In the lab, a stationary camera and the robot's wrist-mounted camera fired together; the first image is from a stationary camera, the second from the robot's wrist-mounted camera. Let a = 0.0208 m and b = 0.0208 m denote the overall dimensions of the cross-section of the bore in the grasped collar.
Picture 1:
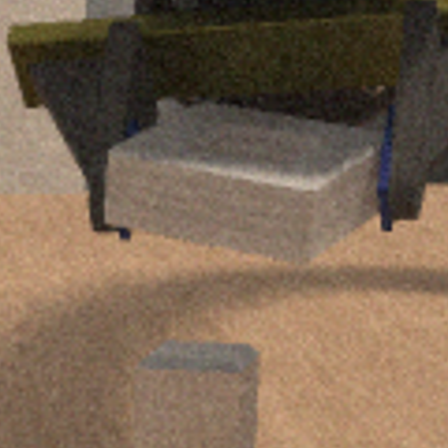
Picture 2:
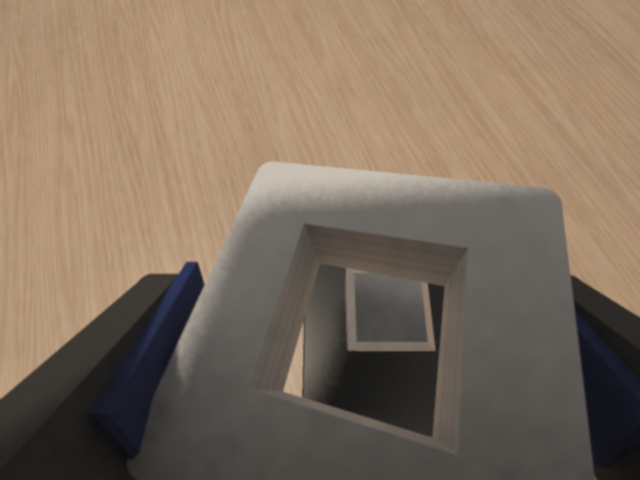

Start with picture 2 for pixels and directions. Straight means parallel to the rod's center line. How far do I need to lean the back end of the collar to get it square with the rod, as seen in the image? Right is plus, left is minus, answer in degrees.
5.1°
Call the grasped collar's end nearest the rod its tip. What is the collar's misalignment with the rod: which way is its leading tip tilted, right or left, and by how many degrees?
Right, 5.1 degrees
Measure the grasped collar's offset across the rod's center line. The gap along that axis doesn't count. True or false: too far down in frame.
True
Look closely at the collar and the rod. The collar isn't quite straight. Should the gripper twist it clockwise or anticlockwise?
anticlockwise
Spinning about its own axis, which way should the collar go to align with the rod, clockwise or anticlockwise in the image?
It should go anticlockwise.
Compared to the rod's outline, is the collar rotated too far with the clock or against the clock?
with
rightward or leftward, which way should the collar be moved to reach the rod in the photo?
rightward
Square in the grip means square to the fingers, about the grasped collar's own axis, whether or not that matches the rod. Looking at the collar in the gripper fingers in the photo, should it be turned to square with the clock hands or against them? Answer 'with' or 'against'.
against
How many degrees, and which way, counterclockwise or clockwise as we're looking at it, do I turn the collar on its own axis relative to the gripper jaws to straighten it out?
14.9 degrees counterclockwise
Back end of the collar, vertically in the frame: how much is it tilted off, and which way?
9.7°, up
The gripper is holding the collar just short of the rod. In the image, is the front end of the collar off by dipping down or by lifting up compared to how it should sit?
down
